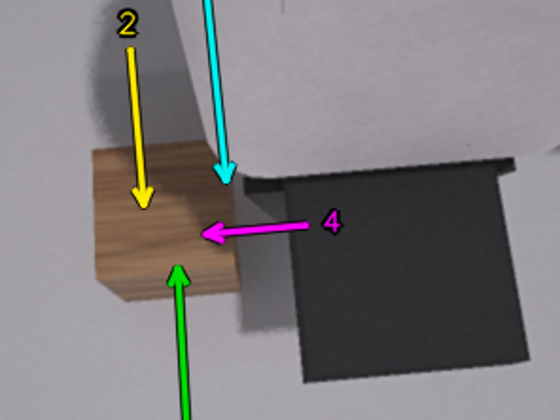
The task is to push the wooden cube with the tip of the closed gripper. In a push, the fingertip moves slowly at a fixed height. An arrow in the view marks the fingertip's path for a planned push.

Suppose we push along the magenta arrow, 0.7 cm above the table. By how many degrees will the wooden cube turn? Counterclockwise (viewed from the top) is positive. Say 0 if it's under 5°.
0

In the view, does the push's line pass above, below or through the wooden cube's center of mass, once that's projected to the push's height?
Through it

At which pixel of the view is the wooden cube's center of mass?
(172, 225)

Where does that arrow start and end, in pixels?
From (306, 225) to (206, 234)
